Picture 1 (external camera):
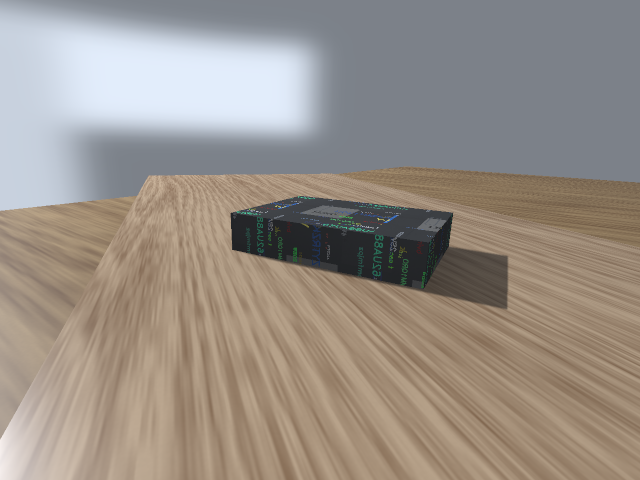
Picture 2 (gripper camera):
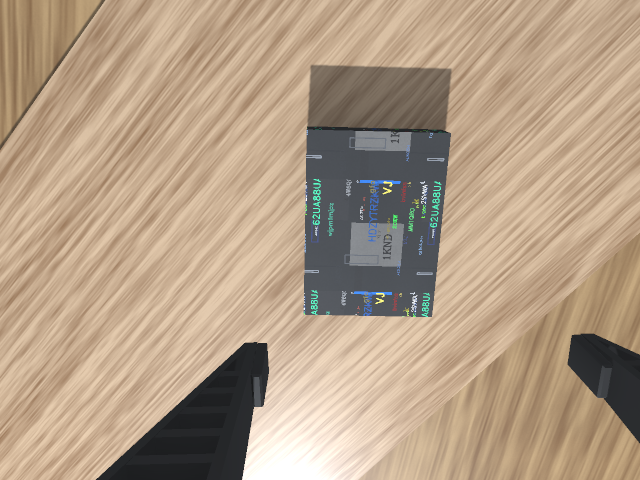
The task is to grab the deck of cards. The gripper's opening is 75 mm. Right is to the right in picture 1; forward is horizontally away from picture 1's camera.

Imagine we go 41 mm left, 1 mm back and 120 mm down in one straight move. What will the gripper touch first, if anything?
The deck of cards
